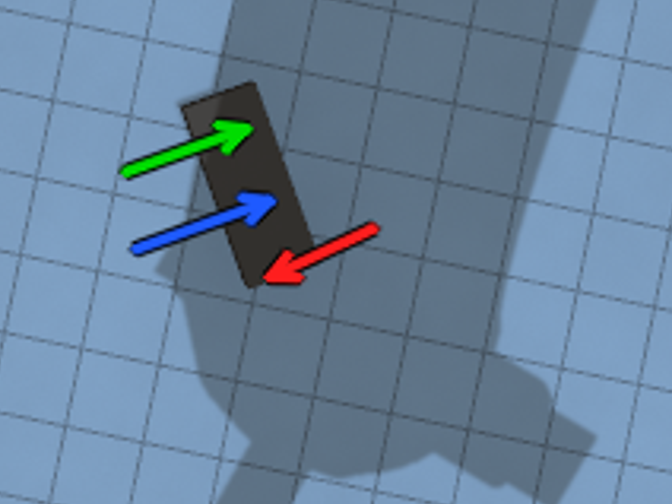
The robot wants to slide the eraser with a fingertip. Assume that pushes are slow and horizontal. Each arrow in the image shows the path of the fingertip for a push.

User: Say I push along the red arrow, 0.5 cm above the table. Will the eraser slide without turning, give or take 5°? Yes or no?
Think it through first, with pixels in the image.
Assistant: The push goes from [373, 228] to [270, 277].
In the image, it goes mostly left.
The center of mass is at [249, 183].
The push's line passes below the center of mass.
Pushing left, below the center of mass, turns it clockwise.
Answer: No
